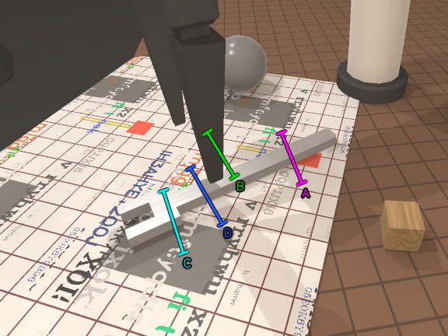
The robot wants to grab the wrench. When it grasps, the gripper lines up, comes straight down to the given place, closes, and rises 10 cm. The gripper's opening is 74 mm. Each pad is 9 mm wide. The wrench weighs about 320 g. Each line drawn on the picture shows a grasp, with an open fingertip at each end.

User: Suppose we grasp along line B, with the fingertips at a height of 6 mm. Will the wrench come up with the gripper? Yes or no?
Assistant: No
